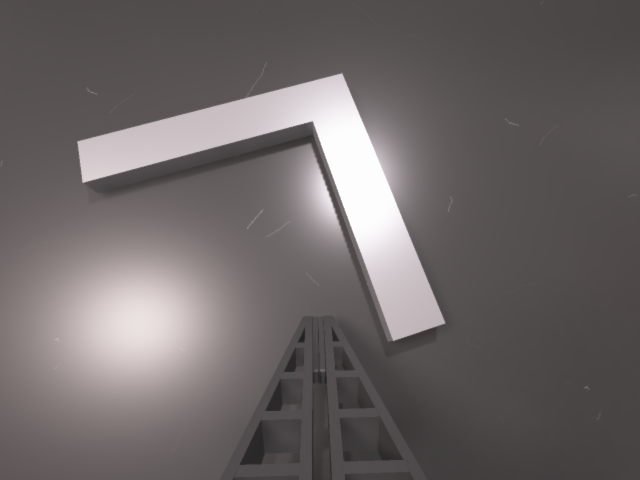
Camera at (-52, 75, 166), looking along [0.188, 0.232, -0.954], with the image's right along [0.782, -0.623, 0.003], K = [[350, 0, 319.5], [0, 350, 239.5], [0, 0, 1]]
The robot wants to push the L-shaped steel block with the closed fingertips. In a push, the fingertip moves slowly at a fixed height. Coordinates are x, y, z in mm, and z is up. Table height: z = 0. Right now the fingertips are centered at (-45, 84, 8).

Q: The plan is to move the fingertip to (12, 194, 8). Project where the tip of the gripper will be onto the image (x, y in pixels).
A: (274, 92)

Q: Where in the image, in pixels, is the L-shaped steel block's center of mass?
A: (286, 168)

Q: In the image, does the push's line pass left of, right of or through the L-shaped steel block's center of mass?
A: Through it

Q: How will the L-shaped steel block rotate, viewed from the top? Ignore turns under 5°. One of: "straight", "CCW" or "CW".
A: straight
